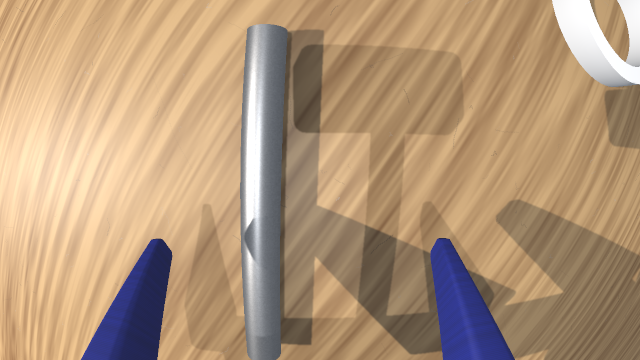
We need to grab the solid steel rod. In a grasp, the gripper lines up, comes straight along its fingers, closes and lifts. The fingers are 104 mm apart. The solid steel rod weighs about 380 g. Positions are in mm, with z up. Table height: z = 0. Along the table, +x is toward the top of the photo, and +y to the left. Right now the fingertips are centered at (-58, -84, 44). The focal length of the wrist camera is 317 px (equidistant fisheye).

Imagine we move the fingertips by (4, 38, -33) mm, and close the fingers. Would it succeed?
Yes.
